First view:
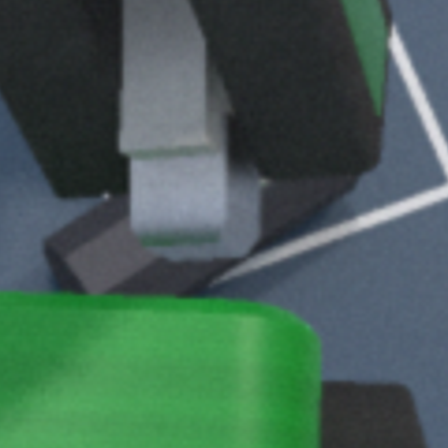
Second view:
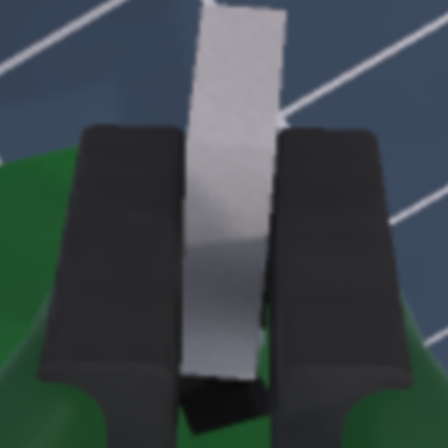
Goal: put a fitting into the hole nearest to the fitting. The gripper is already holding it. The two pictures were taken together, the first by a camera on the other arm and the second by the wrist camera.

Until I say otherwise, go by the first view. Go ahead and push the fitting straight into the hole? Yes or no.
No. Swing the fitting's rear end 7° further from the camera, pivoting on its leading end. Twist it 24° anticlockwise, as seen from its rear end. Then slide it straight in.

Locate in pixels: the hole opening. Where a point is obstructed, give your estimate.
(193, 331)

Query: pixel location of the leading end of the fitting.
(195, 252)

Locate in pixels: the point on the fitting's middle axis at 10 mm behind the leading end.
(196, 117)

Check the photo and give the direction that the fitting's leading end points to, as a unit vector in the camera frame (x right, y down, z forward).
[-0.02, 0.99, -0.10]

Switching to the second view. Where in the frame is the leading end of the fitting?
(221, 348)

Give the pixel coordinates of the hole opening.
(220, 390)

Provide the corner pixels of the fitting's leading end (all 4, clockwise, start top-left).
(192, 319), (255, 324), (250, 378), (186, 373)

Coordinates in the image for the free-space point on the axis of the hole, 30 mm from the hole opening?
(224, 159)

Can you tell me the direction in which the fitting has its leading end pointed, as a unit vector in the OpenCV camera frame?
[-0.03, 0.63, 0.78]

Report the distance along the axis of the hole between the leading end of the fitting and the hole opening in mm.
6 mm

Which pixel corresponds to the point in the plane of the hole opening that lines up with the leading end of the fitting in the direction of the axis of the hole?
(220, 390)

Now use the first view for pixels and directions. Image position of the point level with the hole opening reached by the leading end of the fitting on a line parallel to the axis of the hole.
(192, 331)
